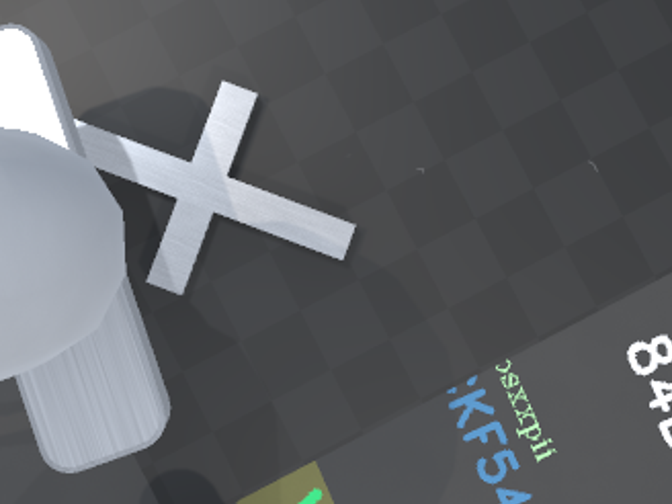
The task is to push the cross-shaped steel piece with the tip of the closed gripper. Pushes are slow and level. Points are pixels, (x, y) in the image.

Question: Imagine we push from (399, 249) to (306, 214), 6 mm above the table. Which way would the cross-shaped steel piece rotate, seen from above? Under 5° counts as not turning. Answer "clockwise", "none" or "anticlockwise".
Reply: none
